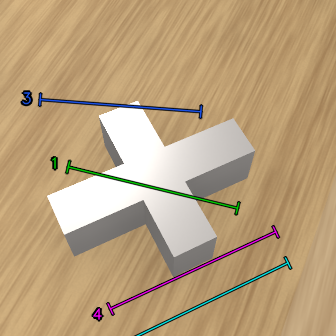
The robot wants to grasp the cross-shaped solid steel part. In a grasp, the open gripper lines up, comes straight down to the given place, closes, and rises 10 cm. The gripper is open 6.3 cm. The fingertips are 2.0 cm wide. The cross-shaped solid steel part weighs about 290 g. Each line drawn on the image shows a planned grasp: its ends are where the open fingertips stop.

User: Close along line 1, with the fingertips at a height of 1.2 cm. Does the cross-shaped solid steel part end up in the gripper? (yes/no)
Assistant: yes
